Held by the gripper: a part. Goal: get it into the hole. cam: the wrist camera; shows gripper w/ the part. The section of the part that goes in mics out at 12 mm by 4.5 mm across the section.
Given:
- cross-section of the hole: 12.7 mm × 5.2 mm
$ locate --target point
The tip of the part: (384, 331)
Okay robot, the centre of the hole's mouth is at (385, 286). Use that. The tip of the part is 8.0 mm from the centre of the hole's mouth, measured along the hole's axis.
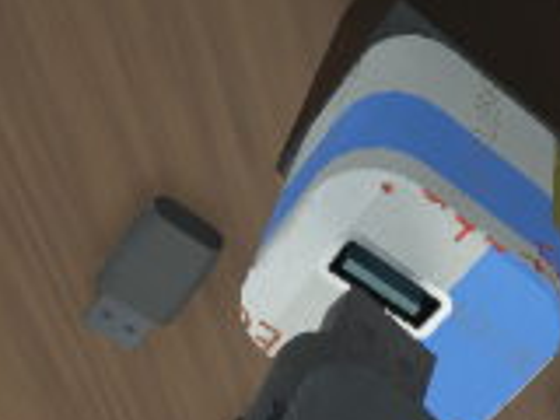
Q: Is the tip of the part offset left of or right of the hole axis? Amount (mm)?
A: 1 mm right

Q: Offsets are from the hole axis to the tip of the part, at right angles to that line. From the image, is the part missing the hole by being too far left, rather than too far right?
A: No

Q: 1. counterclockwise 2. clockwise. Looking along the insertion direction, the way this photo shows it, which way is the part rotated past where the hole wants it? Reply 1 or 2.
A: 2

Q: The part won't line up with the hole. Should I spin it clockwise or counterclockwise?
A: Spin it 5.9° counterclockwise.
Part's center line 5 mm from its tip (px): (374, 357)
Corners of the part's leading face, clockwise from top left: (328, 306), (354, 282), (439, 356), (412, 378)
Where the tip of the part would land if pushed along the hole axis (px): (393, 291)
